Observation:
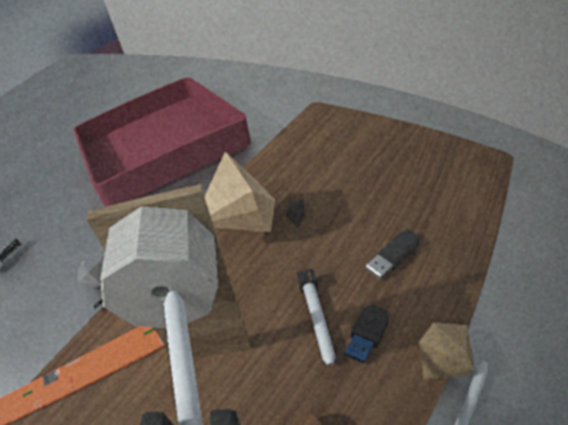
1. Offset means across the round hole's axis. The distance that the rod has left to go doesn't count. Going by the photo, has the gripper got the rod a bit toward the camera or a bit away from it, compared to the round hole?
A bit toward the camera, 2 mm.

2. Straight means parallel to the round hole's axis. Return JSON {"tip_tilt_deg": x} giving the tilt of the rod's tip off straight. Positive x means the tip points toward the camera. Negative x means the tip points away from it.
{"tip_tilt_deg": -2}

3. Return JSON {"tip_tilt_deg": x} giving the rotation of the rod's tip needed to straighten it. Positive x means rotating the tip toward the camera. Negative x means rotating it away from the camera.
{"tip_tilt_deg": 2}

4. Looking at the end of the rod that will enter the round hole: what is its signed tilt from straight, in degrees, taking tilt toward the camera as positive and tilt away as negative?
-2°

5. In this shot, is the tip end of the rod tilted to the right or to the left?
It's tilted to the left.

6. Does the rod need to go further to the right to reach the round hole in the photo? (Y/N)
N
